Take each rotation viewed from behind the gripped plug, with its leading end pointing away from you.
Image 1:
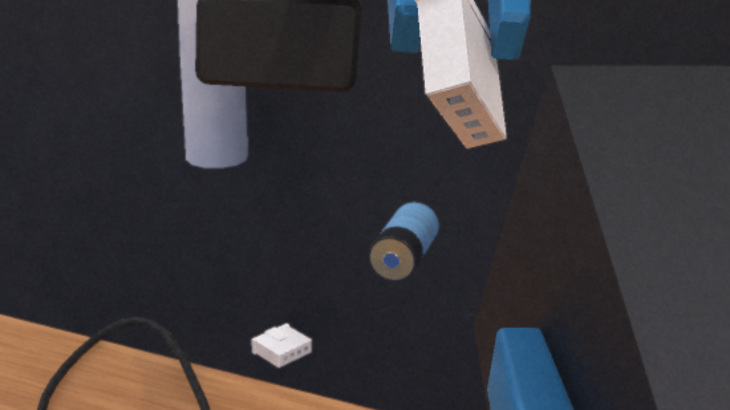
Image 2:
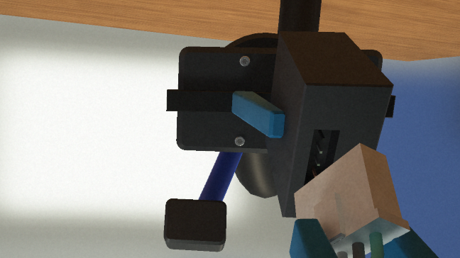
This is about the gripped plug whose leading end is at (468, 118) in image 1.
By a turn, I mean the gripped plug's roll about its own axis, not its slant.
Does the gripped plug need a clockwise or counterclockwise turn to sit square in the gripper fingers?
counterclockwise
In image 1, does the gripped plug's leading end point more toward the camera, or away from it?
toward
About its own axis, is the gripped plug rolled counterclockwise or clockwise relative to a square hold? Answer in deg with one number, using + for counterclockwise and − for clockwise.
-26
